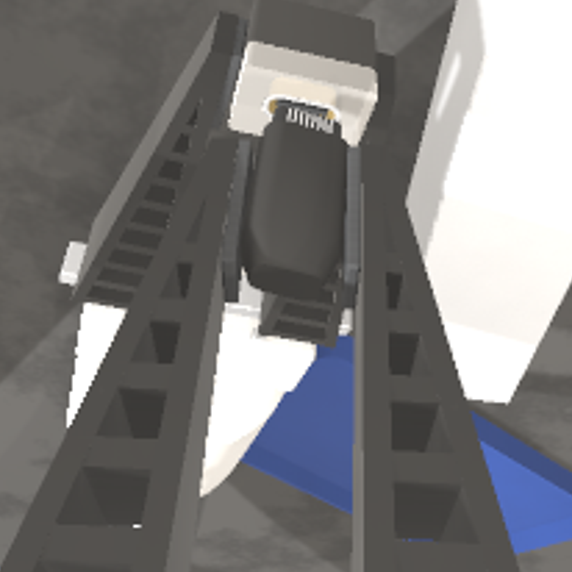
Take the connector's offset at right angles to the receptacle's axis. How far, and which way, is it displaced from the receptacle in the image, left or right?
1 mm right
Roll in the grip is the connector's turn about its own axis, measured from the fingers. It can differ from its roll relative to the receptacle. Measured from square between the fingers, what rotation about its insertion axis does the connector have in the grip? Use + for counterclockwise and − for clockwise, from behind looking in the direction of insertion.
-16°
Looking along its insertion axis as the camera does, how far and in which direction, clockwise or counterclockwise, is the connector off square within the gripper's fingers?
It's 16° clockwise off square in the fingers.
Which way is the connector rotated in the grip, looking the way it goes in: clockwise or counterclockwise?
clockwise
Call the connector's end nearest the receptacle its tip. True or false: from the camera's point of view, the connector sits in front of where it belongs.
True
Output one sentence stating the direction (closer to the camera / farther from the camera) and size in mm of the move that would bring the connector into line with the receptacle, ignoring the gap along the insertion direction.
Move it 6 mm farther from the camera.
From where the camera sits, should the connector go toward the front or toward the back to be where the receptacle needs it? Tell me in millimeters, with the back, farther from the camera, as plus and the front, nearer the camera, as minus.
+6 mm
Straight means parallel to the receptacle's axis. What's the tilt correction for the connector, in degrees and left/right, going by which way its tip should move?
3° left
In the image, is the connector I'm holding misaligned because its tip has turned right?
Yes
